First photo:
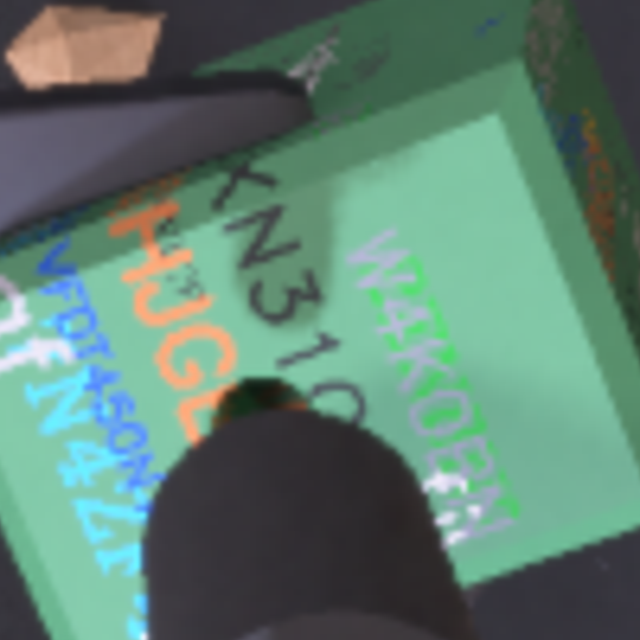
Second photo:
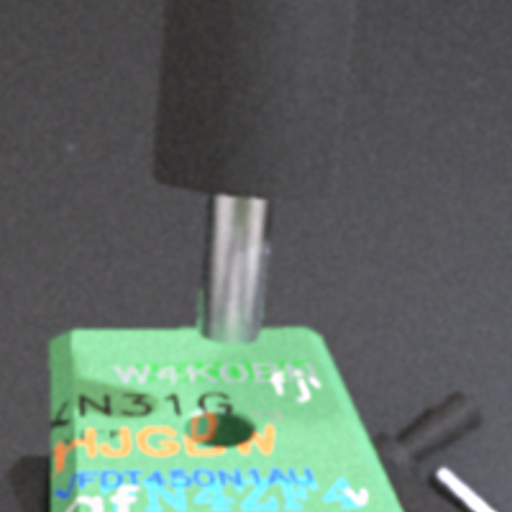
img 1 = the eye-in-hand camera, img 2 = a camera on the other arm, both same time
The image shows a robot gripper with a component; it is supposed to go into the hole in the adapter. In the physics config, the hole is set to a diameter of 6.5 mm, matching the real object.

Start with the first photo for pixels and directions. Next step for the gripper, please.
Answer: Tilt the component's tail end 9.2° to the left and 3.4° further from the camera, pivoting on its tip. Move the component 1.5 mm to the left. Then guide it straight in.
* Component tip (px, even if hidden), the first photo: (273,473)
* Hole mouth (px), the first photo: (263,428)
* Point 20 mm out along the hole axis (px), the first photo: (223,530)
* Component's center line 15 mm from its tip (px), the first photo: (290,556)
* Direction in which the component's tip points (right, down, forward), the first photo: [-0.01, -0.26, 0.97]
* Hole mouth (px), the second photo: (218,427)
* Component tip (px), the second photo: (228,335)
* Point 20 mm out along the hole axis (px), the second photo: (228,225)
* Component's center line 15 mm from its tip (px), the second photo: (243,172)
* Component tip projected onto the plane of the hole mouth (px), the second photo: (223,419)
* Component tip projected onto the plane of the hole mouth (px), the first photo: (289,430)
